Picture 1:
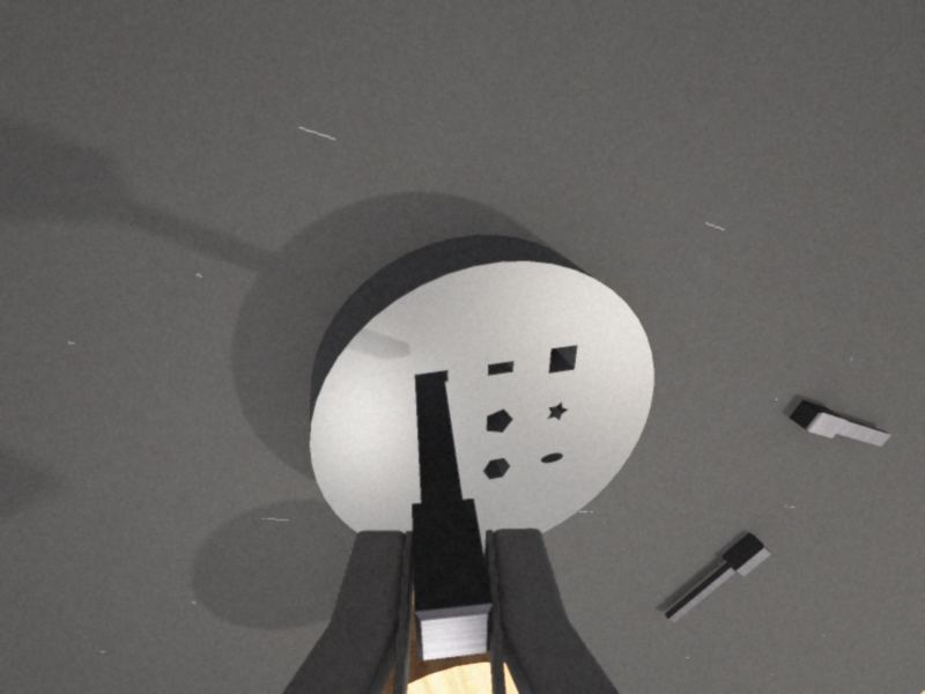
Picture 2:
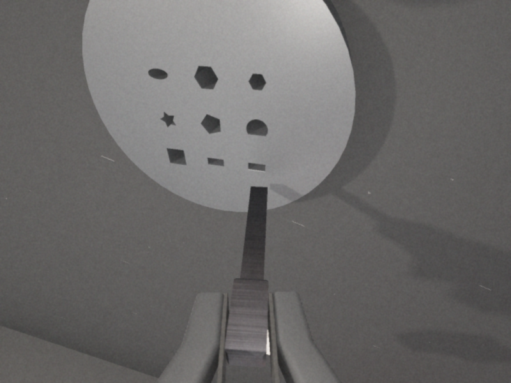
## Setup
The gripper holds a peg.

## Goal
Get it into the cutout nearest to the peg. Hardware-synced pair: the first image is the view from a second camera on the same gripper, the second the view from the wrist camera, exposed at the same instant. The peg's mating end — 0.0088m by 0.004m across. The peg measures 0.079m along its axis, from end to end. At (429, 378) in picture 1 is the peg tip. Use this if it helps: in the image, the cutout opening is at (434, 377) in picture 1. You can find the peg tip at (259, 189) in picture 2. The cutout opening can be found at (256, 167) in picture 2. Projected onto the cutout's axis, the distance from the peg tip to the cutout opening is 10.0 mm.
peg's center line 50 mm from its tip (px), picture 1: (441, 501)
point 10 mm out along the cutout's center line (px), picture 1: (441, 394)
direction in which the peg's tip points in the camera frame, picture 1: [-0.11, -0.47, 0.88]
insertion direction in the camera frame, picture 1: [-0.26, -0.46, 0.85]
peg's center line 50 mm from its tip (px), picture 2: (252, 274)
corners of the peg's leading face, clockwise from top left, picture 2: (250, 186), (267, 186), (267, 192), (250, 191)
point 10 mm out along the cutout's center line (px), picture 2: (252, 178)
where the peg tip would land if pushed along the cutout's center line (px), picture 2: (262, 177)
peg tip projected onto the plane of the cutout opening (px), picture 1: (423, 362)

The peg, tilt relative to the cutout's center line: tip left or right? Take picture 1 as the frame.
right

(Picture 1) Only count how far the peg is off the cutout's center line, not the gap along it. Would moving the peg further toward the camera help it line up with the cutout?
No

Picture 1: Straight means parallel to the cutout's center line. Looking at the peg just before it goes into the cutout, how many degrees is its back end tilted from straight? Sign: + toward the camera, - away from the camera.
+3°

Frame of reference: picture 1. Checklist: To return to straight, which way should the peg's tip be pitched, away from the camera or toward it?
The tip should be pitched 3° toward the camera.
